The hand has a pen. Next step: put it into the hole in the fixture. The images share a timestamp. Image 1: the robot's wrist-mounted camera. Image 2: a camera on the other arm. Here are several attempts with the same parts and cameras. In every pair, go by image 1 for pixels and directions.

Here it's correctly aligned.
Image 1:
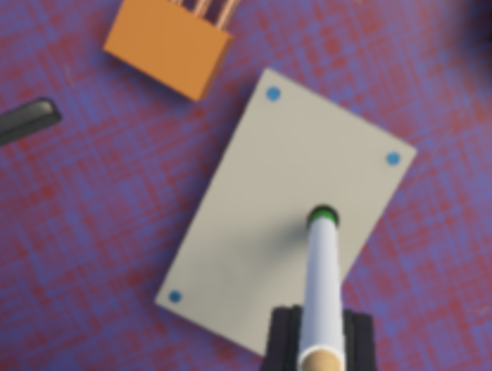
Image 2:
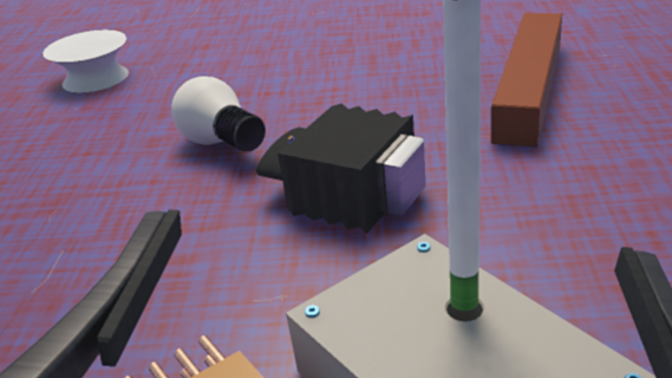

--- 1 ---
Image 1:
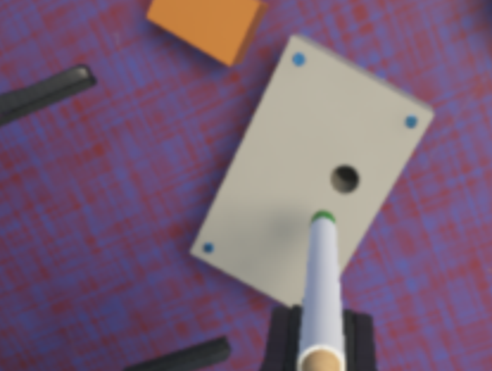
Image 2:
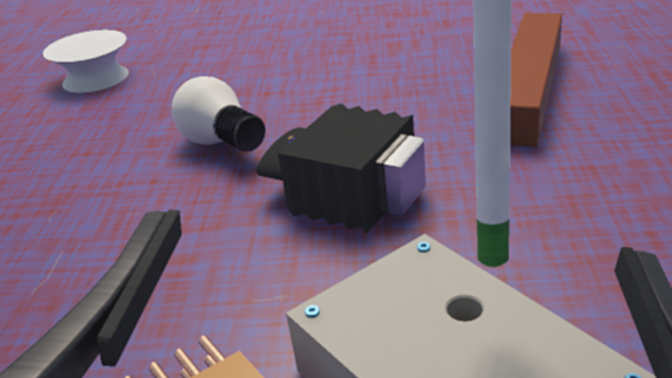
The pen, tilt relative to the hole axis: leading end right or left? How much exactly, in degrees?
left, 6 deg
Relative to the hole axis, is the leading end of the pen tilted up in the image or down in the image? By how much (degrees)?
down, 3 deg
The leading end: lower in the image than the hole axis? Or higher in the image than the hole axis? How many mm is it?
lower, 9.1 mm
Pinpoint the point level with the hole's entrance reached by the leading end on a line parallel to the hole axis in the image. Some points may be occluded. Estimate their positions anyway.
(330, 205)
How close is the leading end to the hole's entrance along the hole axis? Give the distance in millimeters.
22.3 mm

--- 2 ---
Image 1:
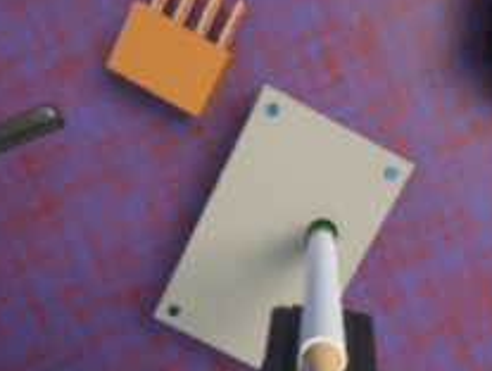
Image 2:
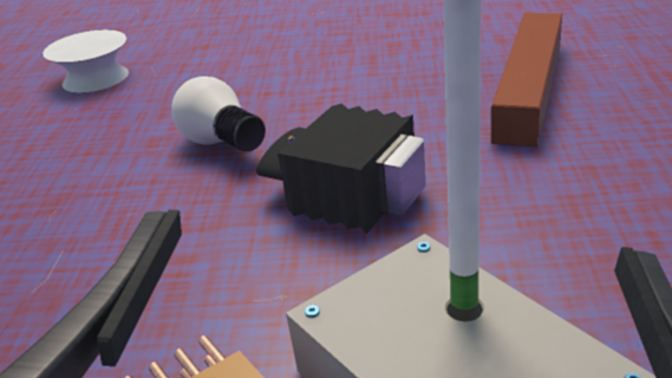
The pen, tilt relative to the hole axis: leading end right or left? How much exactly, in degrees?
0 deg
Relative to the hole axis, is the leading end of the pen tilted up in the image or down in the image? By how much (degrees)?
0 deg
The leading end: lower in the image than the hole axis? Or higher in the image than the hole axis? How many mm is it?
0.0 mm
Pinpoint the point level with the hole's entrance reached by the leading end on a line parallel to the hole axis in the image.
(321, 234)
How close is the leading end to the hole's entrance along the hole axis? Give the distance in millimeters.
1.9 mm

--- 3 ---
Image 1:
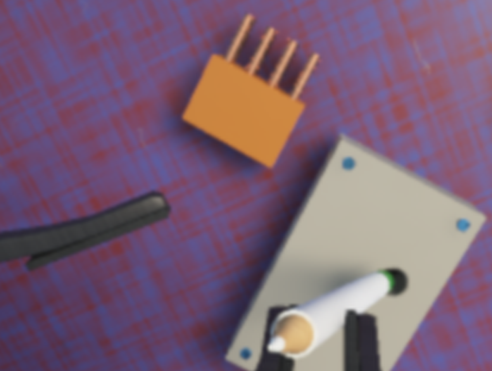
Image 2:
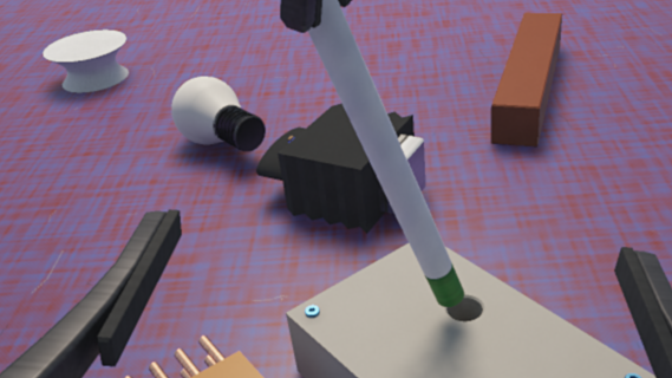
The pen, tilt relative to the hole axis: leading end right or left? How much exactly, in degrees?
right, 8 deg
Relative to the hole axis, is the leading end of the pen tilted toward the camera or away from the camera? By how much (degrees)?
away, 16 deg
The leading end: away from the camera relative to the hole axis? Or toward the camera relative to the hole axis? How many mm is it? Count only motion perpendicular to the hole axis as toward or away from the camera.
toward, 3.5 mm
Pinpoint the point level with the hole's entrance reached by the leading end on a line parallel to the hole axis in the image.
(379, 276)
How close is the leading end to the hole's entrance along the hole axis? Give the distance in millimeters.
6.5 mm
